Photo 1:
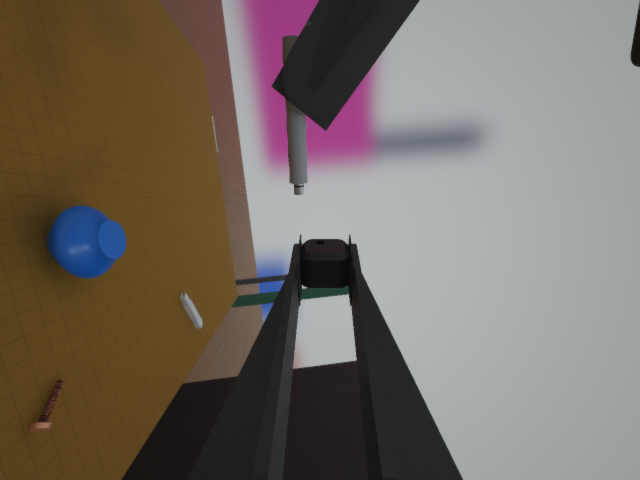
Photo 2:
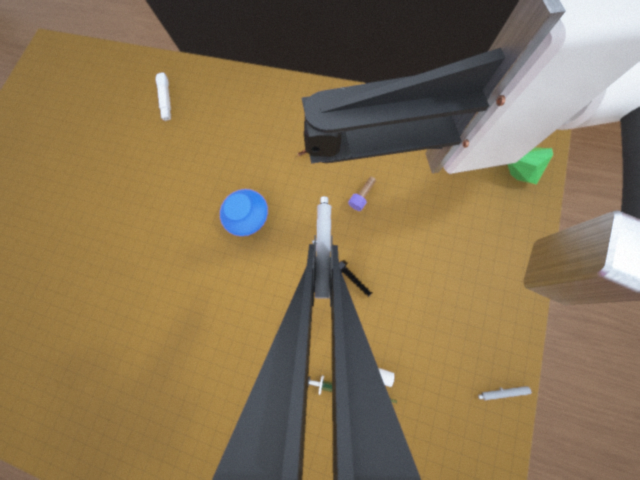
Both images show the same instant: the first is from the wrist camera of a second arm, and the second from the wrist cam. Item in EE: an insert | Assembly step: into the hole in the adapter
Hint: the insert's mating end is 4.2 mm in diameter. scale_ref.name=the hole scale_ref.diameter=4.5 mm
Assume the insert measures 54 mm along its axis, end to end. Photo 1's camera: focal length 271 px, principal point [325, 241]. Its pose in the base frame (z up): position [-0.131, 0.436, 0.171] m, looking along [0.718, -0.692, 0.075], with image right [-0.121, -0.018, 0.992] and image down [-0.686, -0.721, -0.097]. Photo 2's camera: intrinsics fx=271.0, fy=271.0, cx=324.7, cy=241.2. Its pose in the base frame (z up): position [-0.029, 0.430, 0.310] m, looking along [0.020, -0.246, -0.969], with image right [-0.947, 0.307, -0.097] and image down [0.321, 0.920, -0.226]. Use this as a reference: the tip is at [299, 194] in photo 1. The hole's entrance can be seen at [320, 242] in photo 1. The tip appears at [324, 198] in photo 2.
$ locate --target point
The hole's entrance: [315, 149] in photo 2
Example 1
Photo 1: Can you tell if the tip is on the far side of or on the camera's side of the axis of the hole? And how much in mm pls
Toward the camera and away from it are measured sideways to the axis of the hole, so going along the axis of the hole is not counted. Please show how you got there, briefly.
Photo 1: tip at [299, 194], hole at [320, 242]
Photo 2: tip at [324, 198], hole at [315, 149]
Let g be the gap along the axis, d the offset away from photo 1's camera, and s the offset to the right in photo 1
s ≈ -8.9 mm
In photo 1 it looks 20.5 mm out along the axis: 0.91 g + 0.42 d + 0.02 s = 20.5
In photo 2 it looks 5.9 mm across the axis (right is positive): -0.99 d - 0.1 s = 5.9
Solving: g = 25.1 mm, d = -5.1 mm
Final answer: Camera's side, 5.1 mm
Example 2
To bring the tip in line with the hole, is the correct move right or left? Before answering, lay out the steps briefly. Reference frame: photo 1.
Tip at [299, 194], hole at [320, 242]
Gap along the axis ≈ 25.1 mm
Pushed straight in, it lands at [301, 247]
Its miss has a component of 18.8 px left
Scale that way ≈ 2.12 px/mm
Offset = 18.8 / 2.12 = 8.9 mm
Final answer: Right
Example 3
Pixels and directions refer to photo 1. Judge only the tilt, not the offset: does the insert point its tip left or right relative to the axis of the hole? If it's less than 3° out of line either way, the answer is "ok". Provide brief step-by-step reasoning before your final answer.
Tip at [299, 194]
50 mm back along its center line: [293, 52]
If it were straight, that would be at [293, 52]
The difference has a component of 0.0 px left
At about 2.9 px/mm, that's 0.0 / 2.9 = 0.0 mm
Its back end leans asin(0.0 / 50) = 0° that way
Final answer: ok
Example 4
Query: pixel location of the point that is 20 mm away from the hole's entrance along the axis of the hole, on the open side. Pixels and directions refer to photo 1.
[319, 201]
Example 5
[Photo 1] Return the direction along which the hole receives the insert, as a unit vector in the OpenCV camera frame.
[0.00, 0.91, 0.42]
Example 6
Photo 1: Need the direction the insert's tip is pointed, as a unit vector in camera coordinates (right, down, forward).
[0.00, 0.91, 0.42]
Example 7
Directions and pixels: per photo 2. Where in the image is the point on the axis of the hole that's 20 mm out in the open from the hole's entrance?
[314, 182]
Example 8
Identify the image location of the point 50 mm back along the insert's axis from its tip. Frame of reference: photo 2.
[322, 289]
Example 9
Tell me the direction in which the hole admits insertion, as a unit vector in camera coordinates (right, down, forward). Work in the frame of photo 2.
[0.02, -0.96, 0.28]
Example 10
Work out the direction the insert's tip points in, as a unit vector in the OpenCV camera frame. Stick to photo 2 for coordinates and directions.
[0.02, -0.96, 0.28]
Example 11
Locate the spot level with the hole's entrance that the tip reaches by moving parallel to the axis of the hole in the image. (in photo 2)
[325, 158]
